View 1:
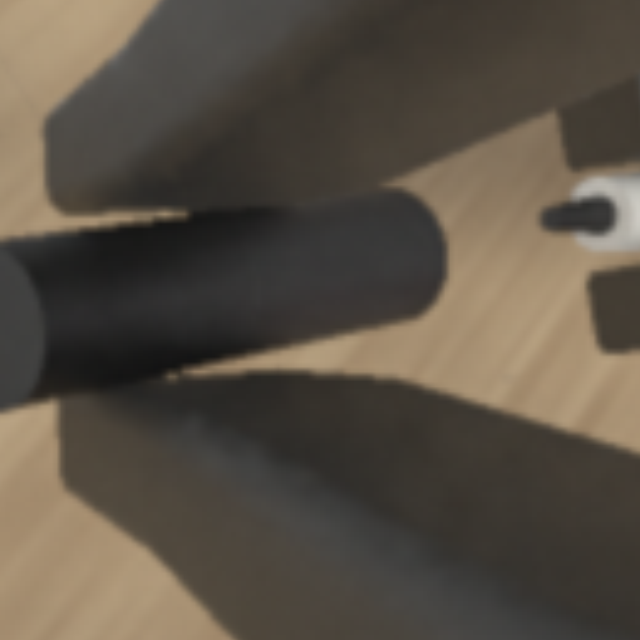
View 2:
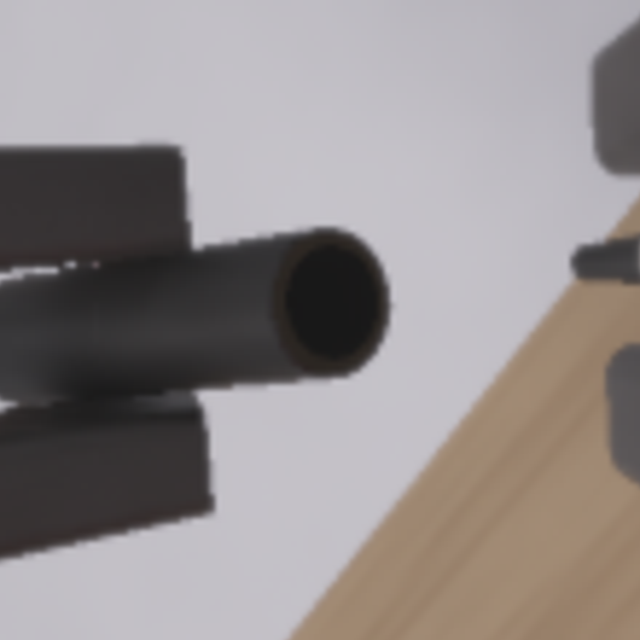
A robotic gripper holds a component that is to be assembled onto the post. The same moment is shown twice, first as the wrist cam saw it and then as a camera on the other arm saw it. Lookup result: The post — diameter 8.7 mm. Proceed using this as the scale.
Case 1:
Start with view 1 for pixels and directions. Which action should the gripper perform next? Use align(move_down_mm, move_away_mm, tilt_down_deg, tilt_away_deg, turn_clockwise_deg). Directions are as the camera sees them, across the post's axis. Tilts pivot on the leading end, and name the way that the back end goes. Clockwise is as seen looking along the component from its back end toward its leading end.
align(-1.9, 1.2, -3, -1, 0)
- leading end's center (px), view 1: x=394, y=253
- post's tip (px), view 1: x=548, y=219
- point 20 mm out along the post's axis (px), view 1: x=432, y=229
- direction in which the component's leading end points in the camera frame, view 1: [0.69, -0.05, 0.72]
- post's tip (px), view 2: x=583, y=262
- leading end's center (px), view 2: x=333, y=302
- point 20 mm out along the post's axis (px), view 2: x=405, y=273
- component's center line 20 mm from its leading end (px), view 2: x=191, y=319
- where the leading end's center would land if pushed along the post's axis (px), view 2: x=573, y=290
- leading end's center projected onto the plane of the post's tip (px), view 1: x=561, y=236
